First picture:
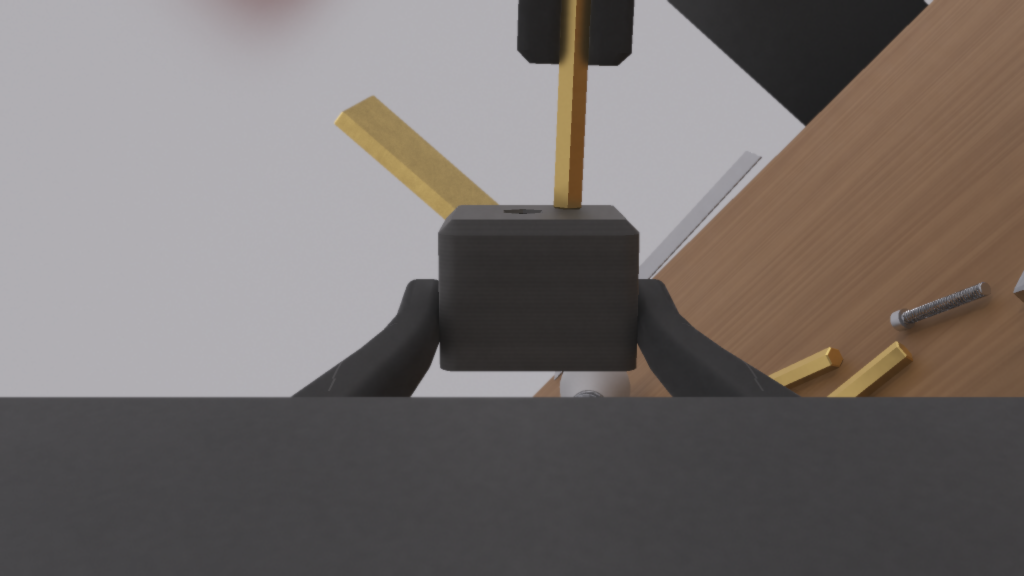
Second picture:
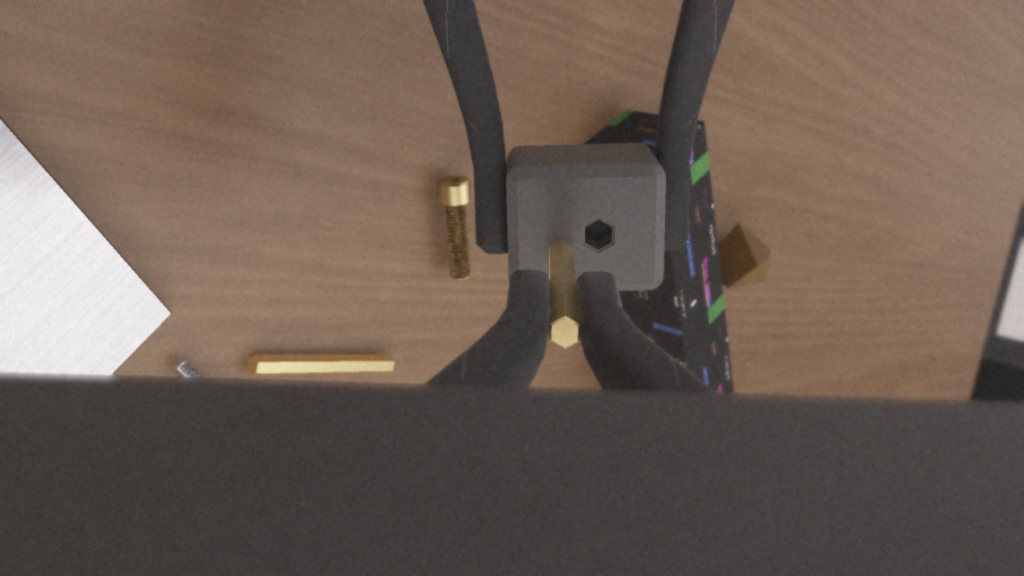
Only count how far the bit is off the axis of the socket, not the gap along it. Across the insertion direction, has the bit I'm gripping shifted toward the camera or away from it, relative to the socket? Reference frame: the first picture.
It has shifted away from the camera.

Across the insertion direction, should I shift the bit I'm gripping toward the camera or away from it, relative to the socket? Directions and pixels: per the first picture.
I should shift it toward the camera.

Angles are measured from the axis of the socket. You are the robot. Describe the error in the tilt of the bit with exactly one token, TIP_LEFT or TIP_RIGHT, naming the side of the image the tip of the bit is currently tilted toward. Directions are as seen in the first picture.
TIP_LEFT

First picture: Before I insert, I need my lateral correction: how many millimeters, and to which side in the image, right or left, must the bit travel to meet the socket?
7 mm, left

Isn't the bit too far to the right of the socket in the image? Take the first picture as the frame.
Yes

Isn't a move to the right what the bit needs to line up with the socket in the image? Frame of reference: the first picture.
No
